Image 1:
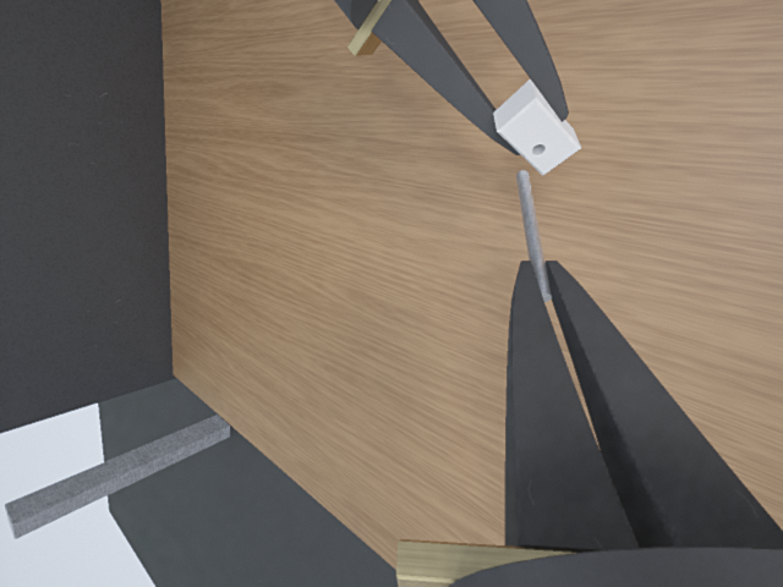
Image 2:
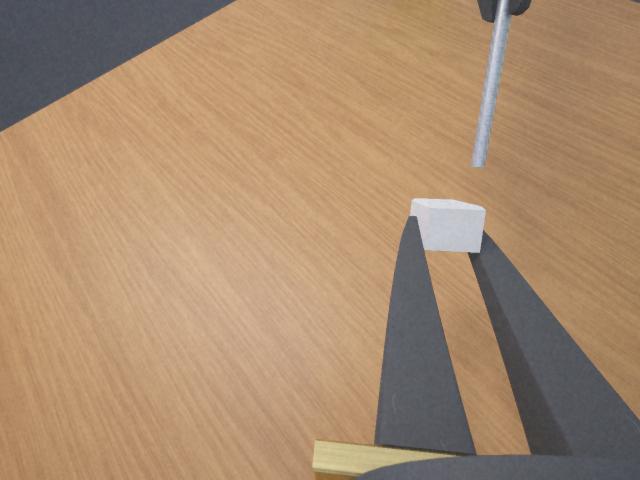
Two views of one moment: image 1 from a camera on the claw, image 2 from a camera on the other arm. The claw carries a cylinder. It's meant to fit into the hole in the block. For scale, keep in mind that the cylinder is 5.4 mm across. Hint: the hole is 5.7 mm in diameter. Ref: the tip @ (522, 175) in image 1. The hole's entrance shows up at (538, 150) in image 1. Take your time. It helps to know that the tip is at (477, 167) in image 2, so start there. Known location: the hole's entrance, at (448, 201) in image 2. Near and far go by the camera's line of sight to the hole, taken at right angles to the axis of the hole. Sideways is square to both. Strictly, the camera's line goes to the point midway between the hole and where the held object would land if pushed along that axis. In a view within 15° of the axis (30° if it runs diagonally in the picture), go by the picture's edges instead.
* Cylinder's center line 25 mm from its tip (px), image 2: (488, 101)
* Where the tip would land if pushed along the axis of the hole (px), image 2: (472, 203)
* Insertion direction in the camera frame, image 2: [-0.03, 0.98, 0.21]
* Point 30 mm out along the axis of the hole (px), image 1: (551, 191)
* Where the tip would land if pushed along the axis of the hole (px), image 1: (517, 156)
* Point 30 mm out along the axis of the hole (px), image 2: (457, 129)
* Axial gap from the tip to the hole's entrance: 14.7 mm
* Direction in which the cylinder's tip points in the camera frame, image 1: [0.10, -0.80, 0.59]
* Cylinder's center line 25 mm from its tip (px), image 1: (528, 212)

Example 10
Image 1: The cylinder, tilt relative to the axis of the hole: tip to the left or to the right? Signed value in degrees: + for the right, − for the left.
2

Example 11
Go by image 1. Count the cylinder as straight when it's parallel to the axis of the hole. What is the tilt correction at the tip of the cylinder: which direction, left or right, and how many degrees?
Left, 2°

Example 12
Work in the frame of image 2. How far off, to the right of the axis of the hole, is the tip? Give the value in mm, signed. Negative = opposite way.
9.3

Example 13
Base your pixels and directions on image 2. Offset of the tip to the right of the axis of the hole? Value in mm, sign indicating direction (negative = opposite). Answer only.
9.3

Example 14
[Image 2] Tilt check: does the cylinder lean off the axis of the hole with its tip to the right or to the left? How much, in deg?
2° left

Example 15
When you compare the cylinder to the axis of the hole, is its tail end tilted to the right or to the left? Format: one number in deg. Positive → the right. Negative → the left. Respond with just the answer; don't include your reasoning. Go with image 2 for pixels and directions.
2
